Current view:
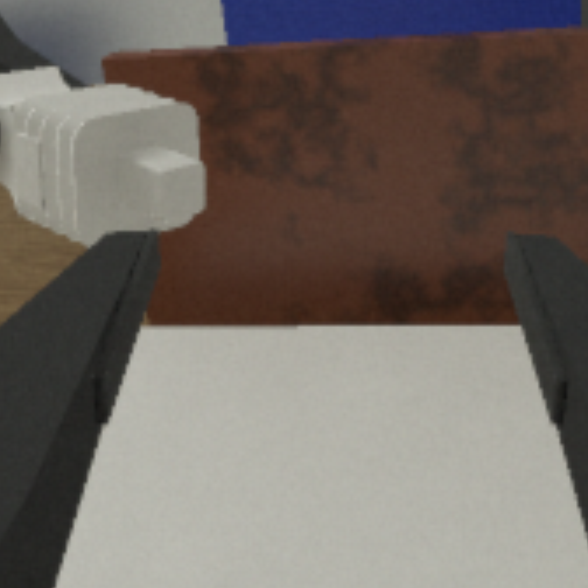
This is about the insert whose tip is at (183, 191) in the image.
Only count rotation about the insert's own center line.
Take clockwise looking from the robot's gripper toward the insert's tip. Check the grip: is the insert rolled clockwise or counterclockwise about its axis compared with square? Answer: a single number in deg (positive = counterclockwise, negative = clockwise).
-8

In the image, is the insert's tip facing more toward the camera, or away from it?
toward

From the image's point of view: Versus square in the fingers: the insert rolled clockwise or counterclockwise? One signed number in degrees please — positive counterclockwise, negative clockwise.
8
